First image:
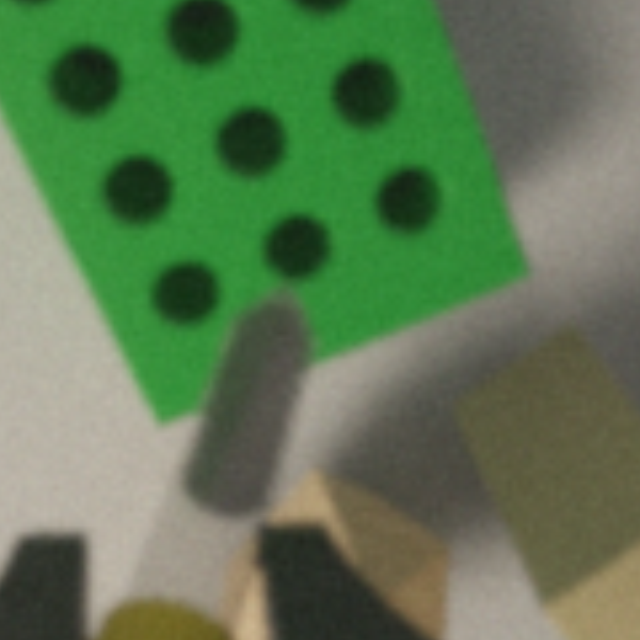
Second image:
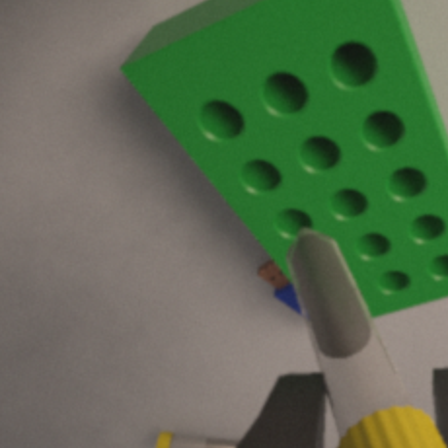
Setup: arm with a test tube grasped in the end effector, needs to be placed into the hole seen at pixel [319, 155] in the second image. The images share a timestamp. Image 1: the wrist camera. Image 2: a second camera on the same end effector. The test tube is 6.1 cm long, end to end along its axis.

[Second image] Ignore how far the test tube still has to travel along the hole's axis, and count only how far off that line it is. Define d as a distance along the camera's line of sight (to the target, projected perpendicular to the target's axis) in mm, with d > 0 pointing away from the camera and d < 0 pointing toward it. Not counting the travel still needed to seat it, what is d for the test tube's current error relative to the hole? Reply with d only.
-6.5
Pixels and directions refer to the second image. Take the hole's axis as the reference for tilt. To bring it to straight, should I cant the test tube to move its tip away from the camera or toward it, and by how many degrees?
Tip toward the camera, 14°
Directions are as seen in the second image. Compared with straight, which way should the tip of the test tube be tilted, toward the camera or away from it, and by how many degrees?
Toward the camera, 14°
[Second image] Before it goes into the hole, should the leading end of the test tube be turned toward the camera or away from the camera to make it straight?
toward
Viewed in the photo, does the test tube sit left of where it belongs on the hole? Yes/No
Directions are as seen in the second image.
Yes
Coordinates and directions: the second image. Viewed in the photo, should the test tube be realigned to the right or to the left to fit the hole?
Right
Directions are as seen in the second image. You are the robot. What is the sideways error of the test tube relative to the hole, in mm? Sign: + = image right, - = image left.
-1.4 mm
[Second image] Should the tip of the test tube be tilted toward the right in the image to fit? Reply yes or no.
yes
